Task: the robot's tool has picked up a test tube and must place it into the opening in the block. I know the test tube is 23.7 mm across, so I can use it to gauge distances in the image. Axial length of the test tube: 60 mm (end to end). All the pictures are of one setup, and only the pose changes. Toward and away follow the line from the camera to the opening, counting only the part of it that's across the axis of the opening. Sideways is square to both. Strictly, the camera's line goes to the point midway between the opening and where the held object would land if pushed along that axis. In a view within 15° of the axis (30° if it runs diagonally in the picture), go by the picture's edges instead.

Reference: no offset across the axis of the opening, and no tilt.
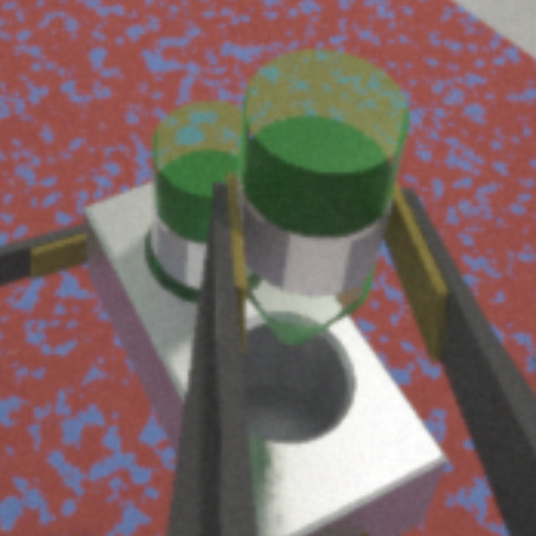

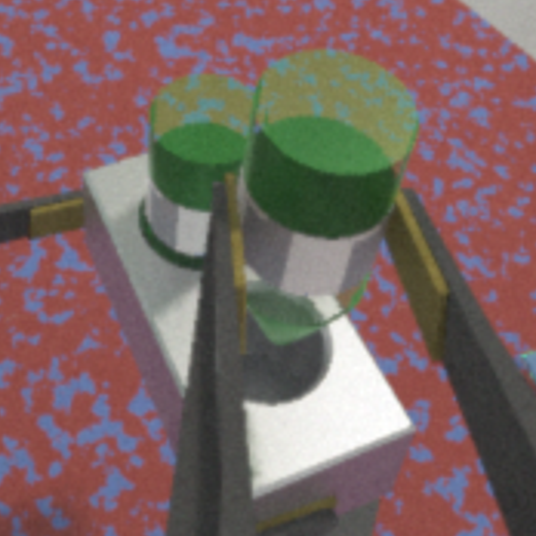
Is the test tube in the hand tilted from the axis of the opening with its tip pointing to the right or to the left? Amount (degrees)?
Left, 2°
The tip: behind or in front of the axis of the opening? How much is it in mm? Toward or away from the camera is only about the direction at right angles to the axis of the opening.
In front, 7.8 mm
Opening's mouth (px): (265, 340)
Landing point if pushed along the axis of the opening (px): (270, 378)
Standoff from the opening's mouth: 17.9 mm

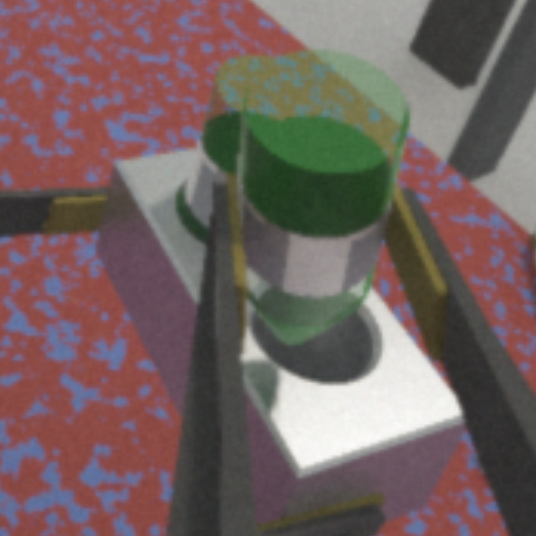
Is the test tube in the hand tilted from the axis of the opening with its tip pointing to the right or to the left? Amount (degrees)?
Right, 6°
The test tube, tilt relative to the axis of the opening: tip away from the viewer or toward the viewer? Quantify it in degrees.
Away, 14°
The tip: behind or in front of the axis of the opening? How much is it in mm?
In front, 10.8 mm
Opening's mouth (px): (314, 325)
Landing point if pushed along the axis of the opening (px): (281, 357)
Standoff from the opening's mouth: 7.4 mm

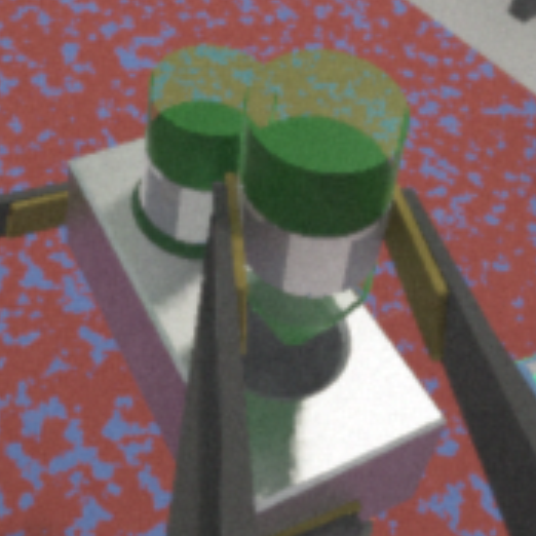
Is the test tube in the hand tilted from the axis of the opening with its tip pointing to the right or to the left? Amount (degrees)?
Right, 3°
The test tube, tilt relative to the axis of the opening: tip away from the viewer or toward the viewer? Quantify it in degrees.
Away, 4°
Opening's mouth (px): (277, 331)
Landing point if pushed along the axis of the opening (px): (291, 333)
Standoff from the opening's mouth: 0.9 mm

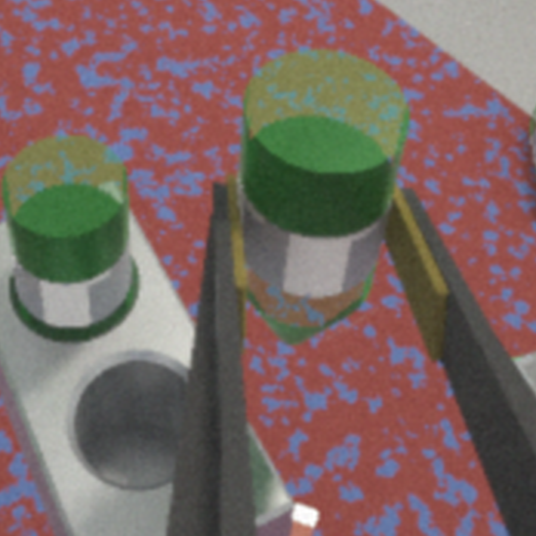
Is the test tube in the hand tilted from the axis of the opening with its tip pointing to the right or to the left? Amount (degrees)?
0°
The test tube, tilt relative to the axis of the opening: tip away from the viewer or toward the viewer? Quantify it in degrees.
0°
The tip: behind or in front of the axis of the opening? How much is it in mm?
Behind, 10.6 mm
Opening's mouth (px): (138, 416)
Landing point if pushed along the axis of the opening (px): (284, 377)
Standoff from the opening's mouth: 17.0 mm

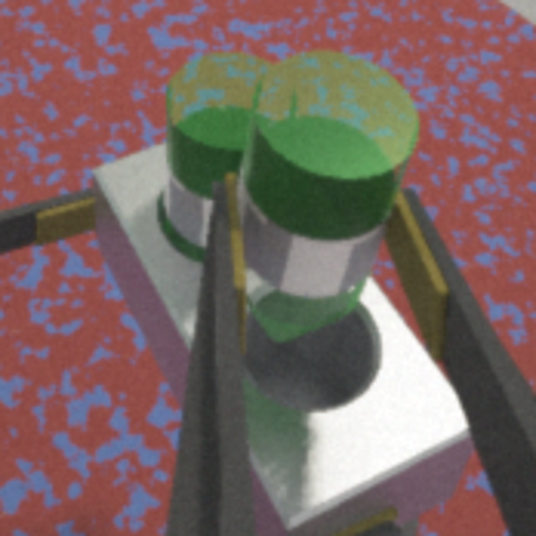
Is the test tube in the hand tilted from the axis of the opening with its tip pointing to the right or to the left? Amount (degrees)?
Left, 3°
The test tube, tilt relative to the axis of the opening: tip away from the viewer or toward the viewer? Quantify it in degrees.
Away, 1°
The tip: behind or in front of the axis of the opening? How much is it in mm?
Behind, 1.3 mm
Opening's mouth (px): (307, 339)
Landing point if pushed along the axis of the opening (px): (280, 327)
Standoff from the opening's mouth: 0.3 mm

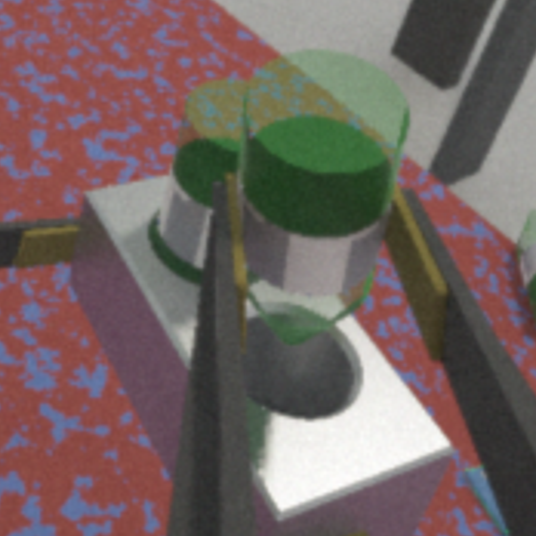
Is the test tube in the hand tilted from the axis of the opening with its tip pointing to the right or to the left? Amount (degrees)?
Right, 5°
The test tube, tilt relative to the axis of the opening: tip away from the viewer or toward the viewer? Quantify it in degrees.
Away, 14°
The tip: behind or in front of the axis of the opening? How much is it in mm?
In front, 2.4 mm
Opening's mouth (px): (292, 357)
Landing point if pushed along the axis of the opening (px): (280, 363)
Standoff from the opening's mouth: 8.9 mm

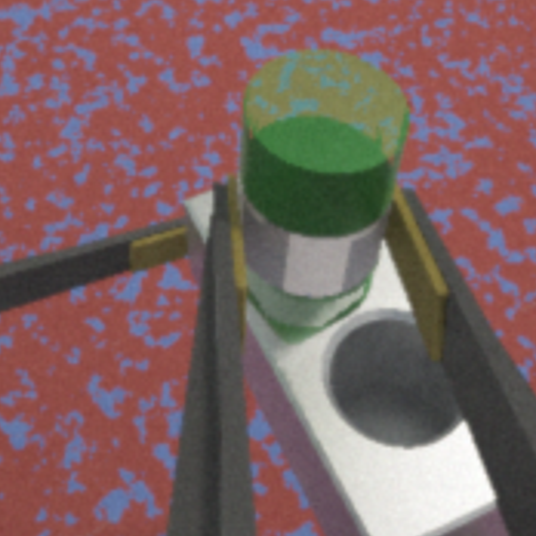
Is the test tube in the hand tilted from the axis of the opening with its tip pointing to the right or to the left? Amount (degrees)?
Left, 4°
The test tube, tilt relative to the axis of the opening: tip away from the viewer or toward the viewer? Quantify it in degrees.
Toward, 1°
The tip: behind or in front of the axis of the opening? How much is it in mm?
Behind, 0.4 mm
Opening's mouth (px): (396, 374)
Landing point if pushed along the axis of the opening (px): (291, 357)
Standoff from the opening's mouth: 9.7 mm
